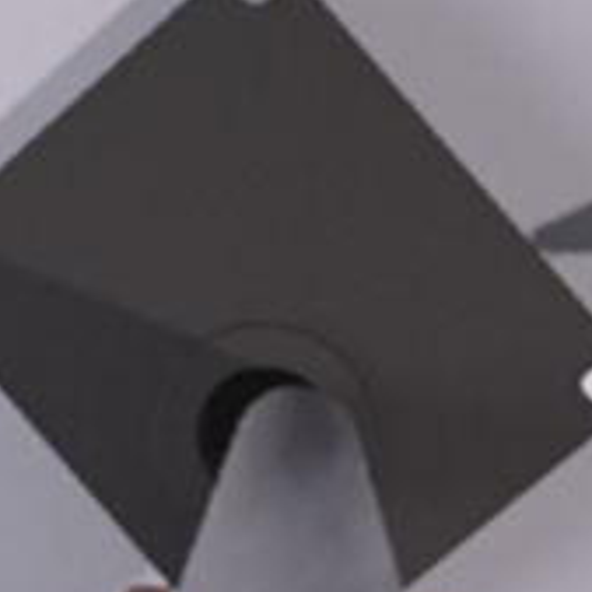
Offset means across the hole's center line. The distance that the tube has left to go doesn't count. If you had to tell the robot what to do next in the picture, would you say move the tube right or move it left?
I'd say move it left.
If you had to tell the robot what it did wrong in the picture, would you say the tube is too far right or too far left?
I'd say it's too far right.
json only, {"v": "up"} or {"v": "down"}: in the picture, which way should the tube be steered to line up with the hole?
{"v": "up"}
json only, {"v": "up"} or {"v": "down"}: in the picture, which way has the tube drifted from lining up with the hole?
{"v": "down"}
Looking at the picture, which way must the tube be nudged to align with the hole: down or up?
Up
